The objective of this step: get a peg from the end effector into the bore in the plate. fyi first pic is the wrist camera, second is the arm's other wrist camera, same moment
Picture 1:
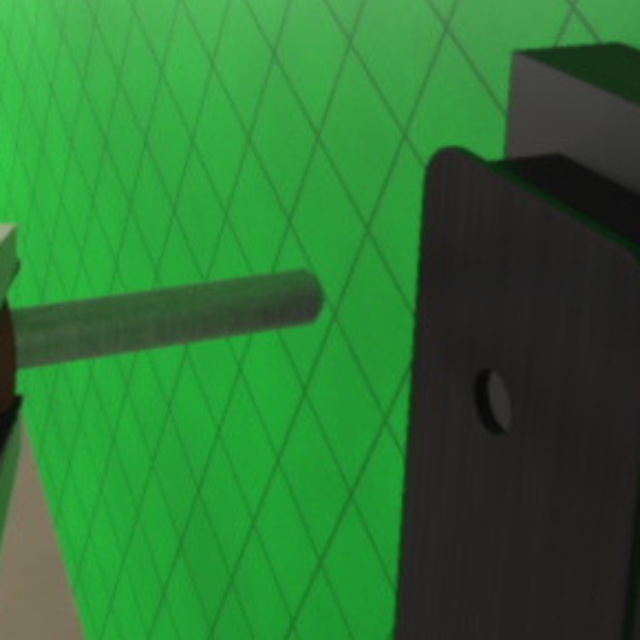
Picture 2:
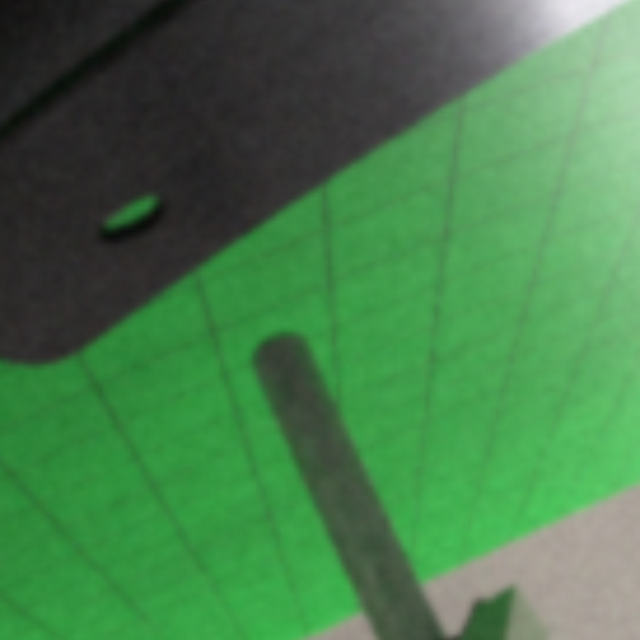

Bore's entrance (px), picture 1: (491, 402)
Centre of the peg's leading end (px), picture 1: (315, 294)
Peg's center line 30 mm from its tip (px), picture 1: (25, 337)
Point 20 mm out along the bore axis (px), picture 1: (288, 440)
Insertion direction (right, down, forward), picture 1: [0.92, -0.07, 0.38]
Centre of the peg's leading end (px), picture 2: (274, 341)
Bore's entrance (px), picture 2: (131, 221)
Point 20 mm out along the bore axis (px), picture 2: (222, 440)
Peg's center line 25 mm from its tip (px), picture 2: (385, 584)
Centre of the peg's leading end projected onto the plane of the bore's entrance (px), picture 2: (247, 280)
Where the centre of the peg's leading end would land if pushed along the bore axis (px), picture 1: (375, 286)

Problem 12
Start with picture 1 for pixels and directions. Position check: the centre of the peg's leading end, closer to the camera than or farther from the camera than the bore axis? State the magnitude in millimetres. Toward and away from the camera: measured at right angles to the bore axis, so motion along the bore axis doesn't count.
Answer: Farther, 18 mm

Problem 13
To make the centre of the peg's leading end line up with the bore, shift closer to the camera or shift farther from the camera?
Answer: Closer
